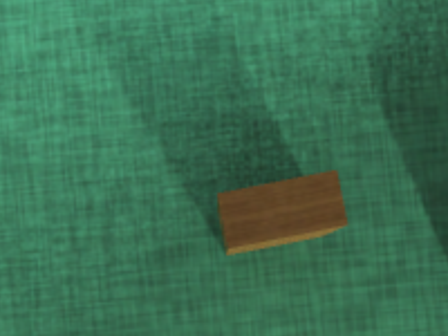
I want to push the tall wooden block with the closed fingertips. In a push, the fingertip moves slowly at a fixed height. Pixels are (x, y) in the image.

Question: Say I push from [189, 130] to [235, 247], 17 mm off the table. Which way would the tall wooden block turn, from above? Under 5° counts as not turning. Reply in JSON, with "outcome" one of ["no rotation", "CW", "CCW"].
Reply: {"outcome": "CCW"}
